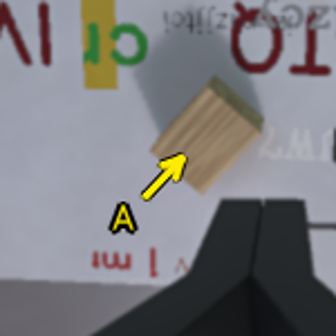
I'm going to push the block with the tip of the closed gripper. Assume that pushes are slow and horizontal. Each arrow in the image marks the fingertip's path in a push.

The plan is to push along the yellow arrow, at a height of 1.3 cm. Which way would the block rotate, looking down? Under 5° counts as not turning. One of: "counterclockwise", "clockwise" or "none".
none
